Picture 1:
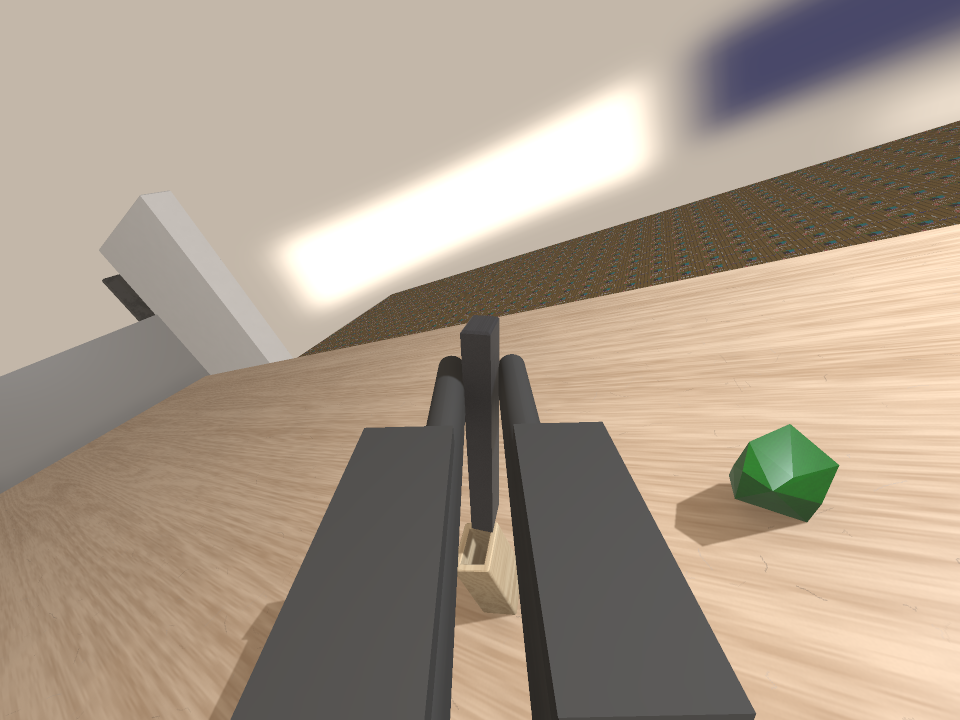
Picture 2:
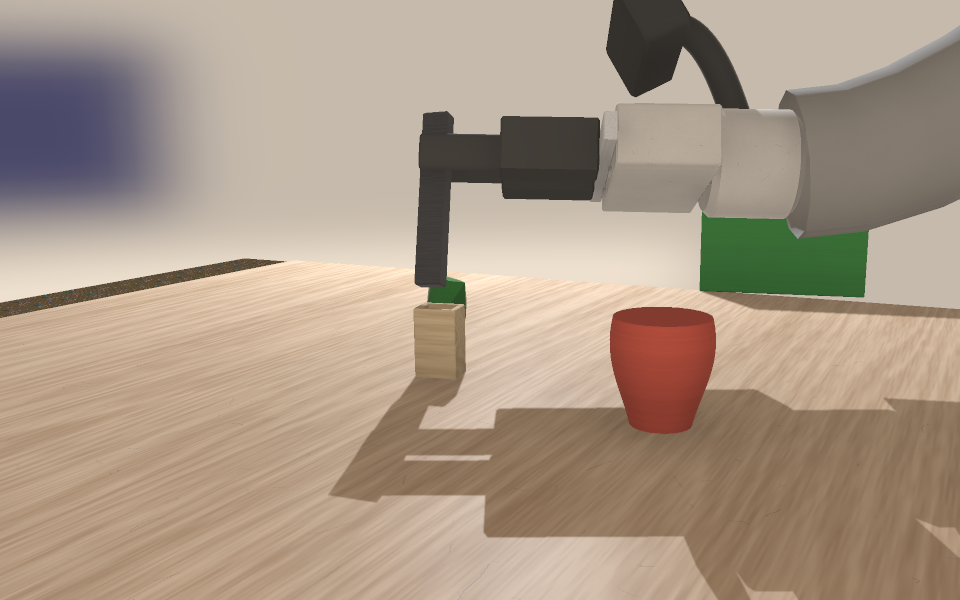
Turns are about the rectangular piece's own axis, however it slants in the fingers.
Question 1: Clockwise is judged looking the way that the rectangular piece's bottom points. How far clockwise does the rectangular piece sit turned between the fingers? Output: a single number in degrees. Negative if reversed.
+14
